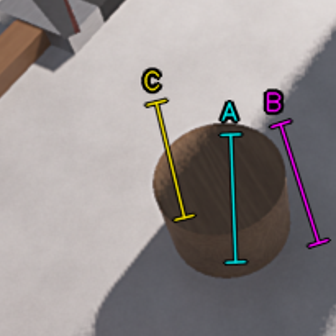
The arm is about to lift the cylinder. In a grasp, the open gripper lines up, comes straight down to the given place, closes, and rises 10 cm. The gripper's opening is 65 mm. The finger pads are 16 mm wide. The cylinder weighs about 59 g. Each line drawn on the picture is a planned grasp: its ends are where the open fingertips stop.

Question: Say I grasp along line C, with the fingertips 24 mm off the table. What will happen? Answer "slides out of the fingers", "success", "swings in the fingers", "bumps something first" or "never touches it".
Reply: bumps something first
